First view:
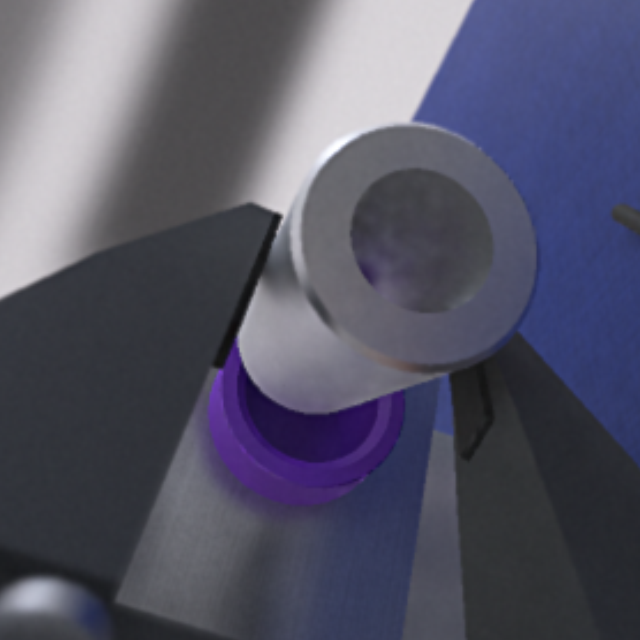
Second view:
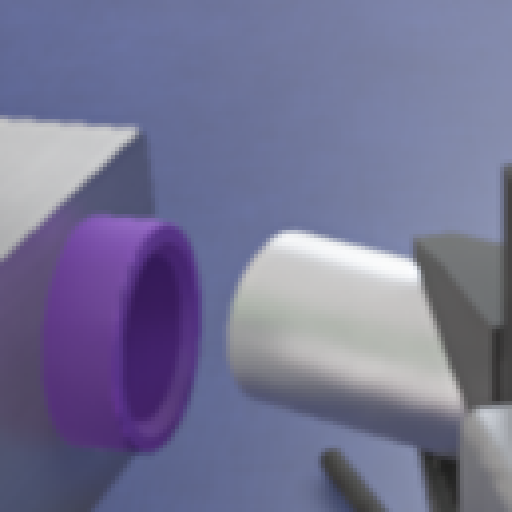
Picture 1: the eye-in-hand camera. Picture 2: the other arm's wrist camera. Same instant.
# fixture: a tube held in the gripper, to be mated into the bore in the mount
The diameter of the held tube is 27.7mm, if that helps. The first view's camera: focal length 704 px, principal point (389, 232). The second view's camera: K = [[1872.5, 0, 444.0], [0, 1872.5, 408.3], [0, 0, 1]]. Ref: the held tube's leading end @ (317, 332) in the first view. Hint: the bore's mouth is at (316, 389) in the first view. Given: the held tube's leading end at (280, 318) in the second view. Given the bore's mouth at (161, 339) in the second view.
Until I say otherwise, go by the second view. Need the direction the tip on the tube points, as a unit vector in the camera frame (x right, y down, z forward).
[-0.85, -0.24, 0.46]

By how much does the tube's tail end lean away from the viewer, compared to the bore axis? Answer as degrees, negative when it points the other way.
-15

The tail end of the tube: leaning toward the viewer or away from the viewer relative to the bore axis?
toward

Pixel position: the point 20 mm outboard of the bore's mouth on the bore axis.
(276, 351)

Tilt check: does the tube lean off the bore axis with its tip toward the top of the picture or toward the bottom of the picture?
up

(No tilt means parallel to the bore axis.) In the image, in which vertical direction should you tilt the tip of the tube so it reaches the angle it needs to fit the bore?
Down

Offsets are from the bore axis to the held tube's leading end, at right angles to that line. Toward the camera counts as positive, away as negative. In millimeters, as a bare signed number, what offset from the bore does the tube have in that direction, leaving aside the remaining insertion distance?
3.2

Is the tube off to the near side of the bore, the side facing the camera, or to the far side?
near

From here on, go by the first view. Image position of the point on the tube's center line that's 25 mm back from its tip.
(352, 301)

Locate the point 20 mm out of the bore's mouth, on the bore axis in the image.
(348, 346)

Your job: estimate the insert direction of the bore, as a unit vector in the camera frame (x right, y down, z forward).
[-0.36, 0.55, 0.75]

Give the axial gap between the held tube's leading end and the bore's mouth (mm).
21.1

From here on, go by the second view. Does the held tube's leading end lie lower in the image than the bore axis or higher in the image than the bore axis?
higher

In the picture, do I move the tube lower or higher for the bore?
Move it lower in the picture.

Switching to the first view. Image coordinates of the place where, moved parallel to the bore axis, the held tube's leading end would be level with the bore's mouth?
(287, 380)

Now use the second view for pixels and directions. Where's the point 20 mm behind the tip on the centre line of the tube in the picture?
(385, 346)

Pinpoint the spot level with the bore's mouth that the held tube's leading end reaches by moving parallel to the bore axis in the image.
(157, 305)
